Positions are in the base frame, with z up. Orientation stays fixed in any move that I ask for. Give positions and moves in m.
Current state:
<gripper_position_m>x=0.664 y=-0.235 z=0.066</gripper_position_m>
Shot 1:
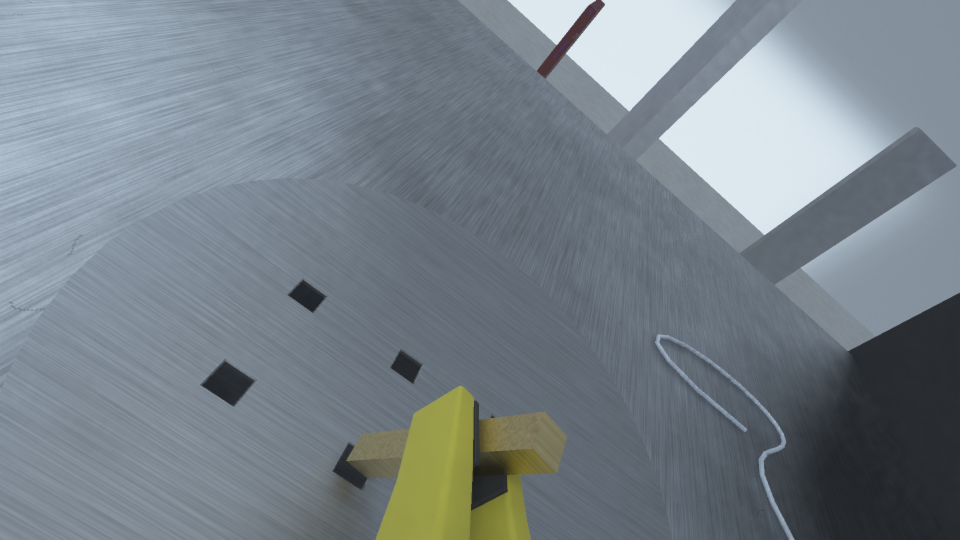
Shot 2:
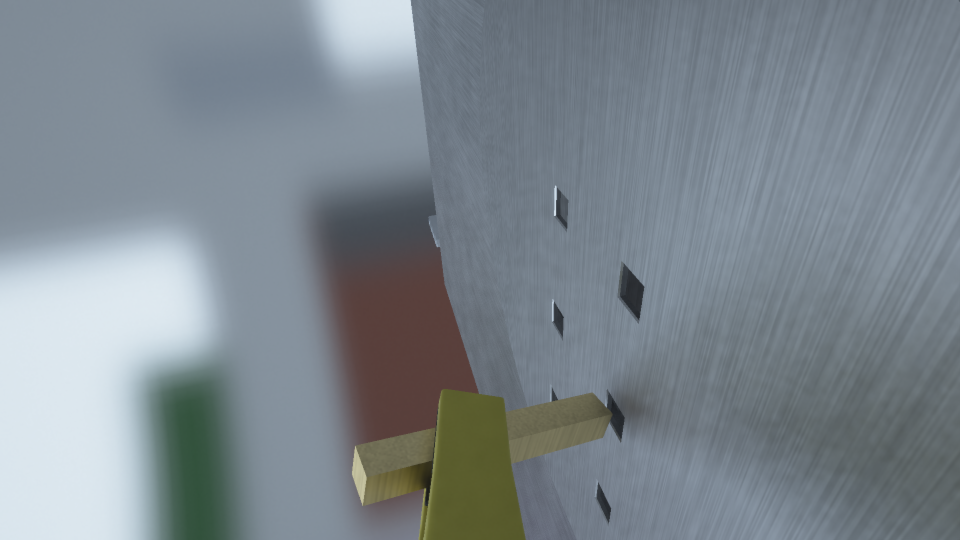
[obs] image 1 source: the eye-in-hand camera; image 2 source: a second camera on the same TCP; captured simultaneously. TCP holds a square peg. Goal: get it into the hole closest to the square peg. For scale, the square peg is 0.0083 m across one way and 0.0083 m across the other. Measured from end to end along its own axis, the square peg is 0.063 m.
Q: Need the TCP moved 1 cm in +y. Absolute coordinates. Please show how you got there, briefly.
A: Now at x=0.664 y=-0.235 z=0.066
Move by x=0.000 y=0.010 z=0.000
x: 0.664 + 0.000 = 0.664
y: -0.235 + 0.010 = -0.225
z: 0.066 + 0.000 = 0.066
Answer: x=0.664 y=-0.225 z=0.066
